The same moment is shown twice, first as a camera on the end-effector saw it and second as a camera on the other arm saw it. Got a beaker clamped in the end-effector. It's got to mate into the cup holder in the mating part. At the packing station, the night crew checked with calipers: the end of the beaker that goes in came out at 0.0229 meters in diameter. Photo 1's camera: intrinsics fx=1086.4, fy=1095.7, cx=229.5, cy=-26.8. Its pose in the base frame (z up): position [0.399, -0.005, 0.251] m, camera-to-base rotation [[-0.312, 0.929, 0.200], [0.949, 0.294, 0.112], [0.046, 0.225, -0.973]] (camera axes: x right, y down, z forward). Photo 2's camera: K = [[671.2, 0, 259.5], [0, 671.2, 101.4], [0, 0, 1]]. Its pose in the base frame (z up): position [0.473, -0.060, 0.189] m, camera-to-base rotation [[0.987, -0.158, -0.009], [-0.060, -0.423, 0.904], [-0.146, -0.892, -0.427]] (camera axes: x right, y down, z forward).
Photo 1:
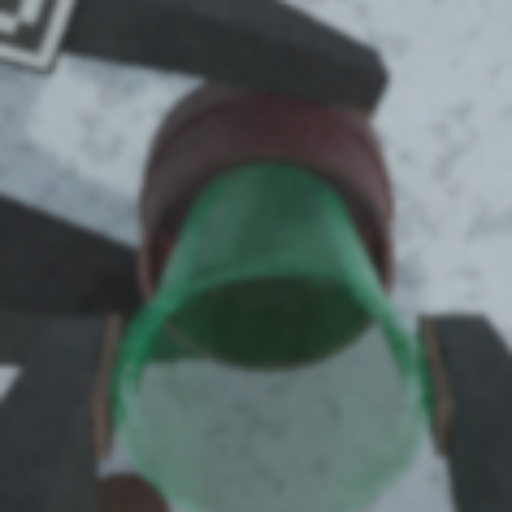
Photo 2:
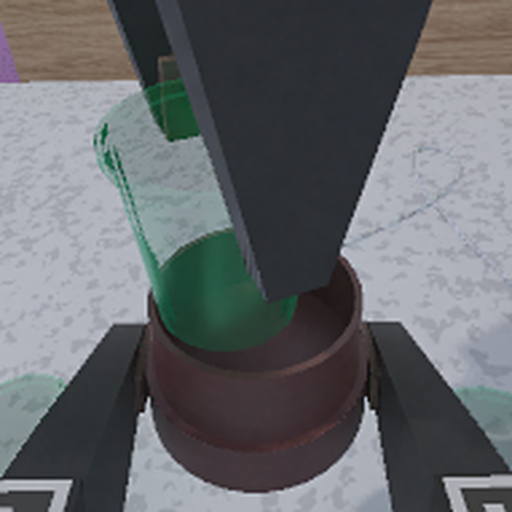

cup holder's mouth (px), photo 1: (266,266)
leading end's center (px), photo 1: (268,237)
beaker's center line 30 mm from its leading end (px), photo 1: (270,387)
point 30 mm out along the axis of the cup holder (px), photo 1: (268,420)
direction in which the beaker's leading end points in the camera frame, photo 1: [0.03, -0.33, 0.94]
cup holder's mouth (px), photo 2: (255,291)
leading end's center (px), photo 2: (228,297)
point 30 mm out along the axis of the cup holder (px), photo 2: (250,136)
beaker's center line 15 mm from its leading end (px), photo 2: (224,224)
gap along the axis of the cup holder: 0.0002 m
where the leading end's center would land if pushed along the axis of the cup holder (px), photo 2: (228,298)
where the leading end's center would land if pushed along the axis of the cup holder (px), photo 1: (268,236)
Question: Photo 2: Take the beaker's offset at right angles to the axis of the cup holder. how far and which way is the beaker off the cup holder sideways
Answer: 4.6 mm left
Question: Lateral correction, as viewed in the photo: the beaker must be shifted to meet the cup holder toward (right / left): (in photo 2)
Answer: Right
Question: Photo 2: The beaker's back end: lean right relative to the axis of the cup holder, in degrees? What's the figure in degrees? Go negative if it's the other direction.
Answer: 0
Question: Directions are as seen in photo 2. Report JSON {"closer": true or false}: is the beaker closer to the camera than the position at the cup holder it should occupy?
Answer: {"closer": true}
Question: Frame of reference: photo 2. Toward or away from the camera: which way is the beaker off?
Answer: Toward the camera
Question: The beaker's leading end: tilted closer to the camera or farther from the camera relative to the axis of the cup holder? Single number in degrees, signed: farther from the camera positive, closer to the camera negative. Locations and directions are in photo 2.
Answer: 0
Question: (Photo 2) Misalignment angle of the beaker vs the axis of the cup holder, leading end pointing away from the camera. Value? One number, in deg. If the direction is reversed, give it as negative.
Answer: 0
